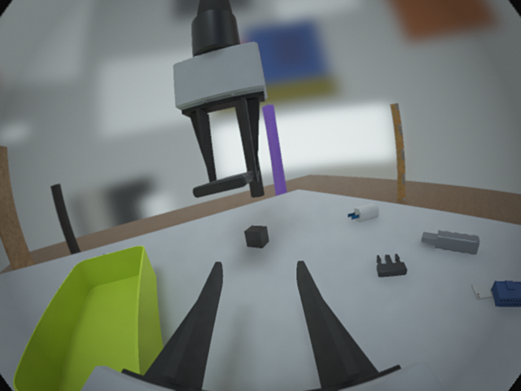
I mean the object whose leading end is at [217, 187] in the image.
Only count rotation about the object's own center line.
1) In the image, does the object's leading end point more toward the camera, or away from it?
Toward
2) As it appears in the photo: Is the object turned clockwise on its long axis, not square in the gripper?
No
